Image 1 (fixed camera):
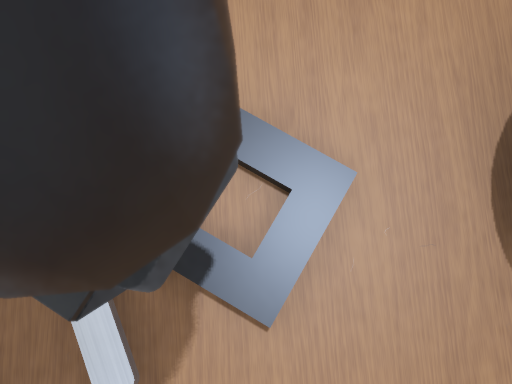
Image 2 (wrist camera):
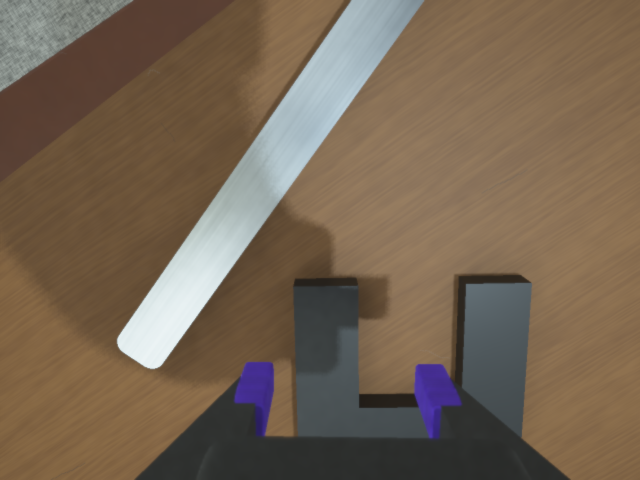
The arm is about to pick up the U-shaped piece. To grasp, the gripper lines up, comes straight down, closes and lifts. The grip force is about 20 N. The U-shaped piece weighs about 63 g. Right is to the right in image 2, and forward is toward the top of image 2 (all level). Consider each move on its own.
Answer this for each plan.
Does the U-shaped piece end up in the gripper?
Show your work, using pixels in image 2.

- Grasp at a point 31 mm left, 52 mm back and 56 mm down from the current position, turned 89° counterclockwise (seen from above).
Open fingertips: (269, 470) and (270, 379)
Their height above the table: 6 mm
Way in: clear.
Between the pads: nothing. They close 8 mm to the side of it.
Answer: No.

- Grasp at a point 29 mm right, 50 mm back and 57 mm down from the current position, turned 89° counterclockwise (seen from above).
Open fingertips: (399, 466) and (405, 375)
Their height above the table: 5 mm
Way in: clear.
The fingers overlap it by 7 mm from their tips.
Width at the pads: 26 mm
Once gripped, the pads press on it head-on.
Weight: about 63 g
Center of mass: (408, 383), 22 mm horizontally from the middle of where it's gripped
The pads can hold that.
Answer: Yes.

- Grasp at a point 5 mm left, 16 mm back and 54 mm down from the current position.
Open fingertips: (275, 353) and (380, 355)
Their height above the table: 7 mm
Way in: clear.
The fingers overlap it by 5 mm from their tips.
Width at the pads: 26 mm
Once gripped, the pads press on it head-on.
Weight: about 63 g
Center of mass: (408, 383), 38 mm horizontally from the middle of where it's gripped
The pads can hold that.
Answer: Yes.

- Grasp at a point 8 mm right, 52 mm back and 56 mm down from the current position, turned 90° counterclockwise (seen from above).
Open fingertips: (357, 379) and (355, 470)
Their height above the table: 6 mm
Way in: a finger hits the U-shaped piece at (346, 368).
Answer: No.

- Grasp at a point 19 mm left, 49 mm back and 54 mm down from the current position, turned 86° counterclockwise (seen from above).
Open fingertips: (294, 467) and (301, 375)
Their height above the table: 8 mm
Way in: a finger hits the U-shaped piece at (310, 379).
Answer: No.
